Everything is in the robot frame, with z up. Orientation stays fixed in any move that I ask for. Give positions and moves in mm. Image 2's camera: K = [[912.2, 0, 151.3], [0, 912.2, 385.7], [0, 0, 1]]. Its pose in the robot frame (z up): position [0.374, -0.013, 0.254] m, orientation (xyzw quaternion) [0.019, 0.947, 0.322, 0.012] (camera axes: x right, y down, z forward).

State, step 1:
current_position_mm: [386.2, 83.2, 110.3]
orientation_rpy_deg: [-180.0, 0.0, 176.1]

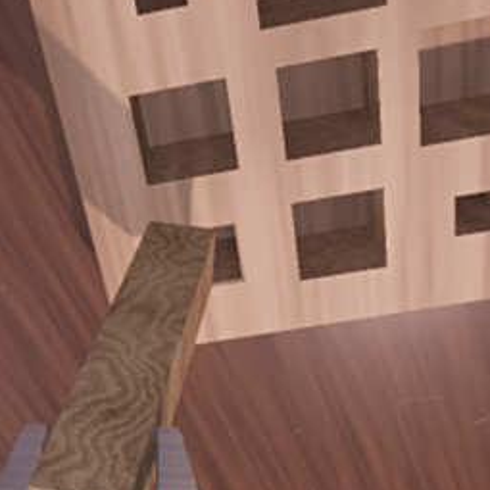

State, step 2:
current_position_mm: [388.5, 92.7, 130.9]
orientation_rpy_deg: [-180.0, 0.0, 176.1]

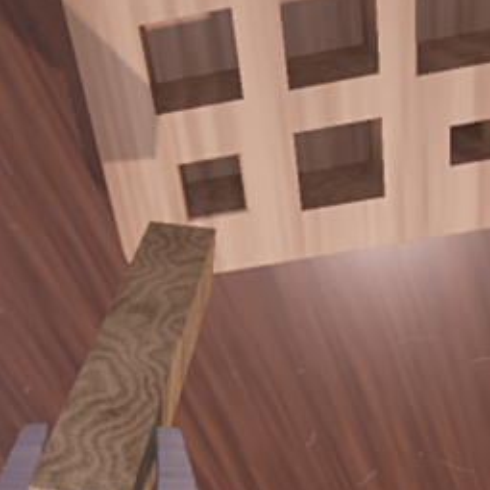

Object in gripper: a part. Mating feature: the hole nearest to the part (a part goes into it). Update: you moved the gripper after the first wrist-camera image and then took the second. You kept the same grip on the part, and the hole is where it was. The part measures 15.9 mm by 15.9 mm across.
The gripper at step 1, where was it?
[386.2, 83.2, 110.3]
